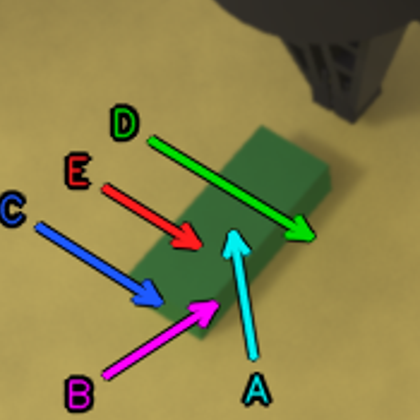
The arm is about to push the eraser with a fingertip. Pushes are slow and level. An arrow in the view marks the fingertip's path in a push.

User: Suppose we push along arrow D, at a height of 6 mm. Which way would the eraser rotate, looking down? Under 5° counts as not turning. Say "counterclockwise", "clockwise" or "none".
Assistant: clockwise
